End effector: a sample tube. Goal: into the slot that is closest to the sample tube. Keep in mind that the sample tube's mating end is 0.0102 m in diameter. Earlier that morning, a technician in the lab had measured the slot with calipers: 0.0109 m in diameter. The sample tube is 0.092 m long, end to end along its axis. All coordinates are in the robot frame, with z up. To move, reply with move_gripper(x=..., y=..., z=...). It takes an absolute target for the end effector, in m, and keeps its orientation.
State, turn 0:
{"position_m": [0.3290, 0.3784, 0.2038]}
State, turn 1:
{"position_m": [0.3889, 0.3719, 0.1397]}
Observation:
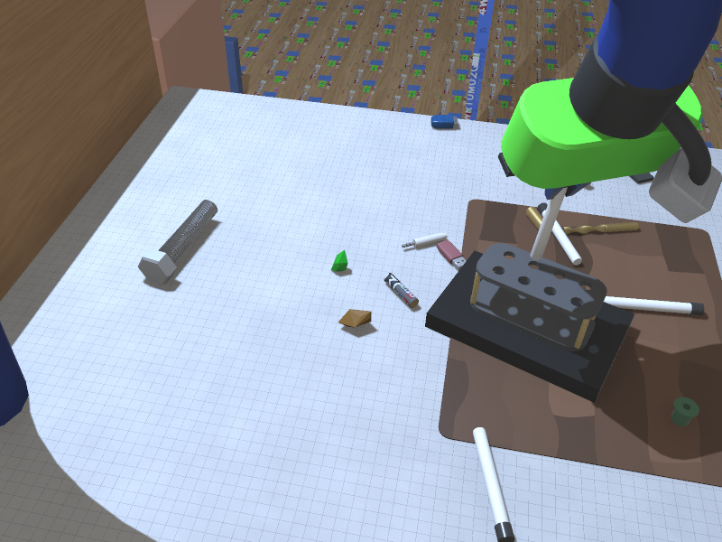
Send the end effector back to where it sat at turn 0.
move_gripper(x=0.3290, y=0.3784, z=0.2038)
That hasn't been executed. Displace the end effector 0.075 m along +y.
move_gripper(x=0.3889, y=0.4469, z=0.1397)
